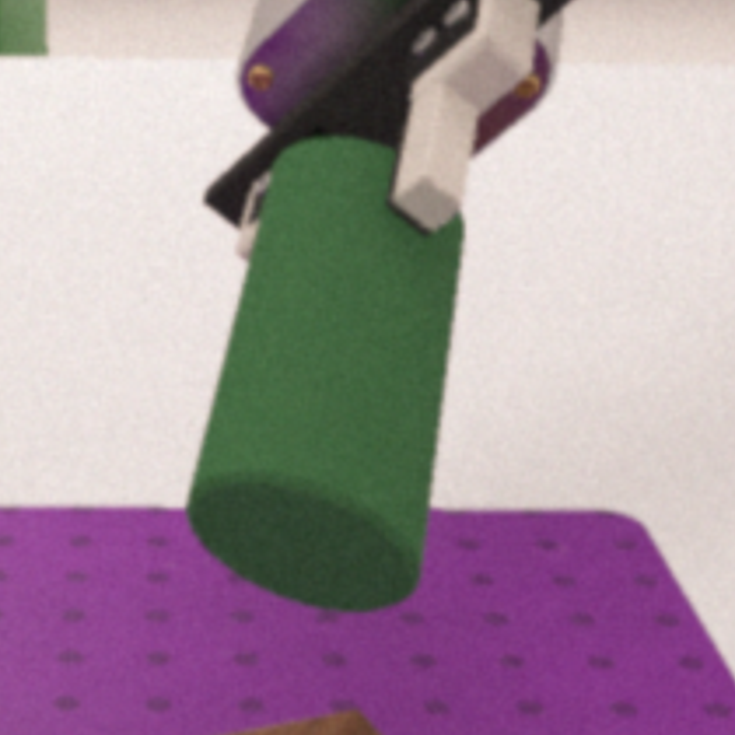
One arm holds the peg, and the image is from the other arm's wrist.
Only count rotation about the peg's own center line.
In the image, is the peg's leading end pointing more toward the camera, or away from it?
Toward
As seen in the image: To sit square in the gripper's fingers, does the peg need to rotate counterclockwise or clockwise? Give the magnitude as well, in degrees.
Clockwise, 11°
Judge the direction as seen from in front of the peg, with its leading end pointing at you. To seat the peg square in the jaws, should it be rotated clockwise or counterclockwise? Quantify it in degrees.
Clockwise, 11°
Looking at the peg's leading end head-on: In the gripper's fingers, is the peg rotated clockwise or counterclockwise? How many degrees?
Counterclockwise, 11°
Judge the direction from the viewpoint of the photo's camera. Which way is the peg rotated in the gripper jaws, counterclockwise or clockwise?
Counterclockwise
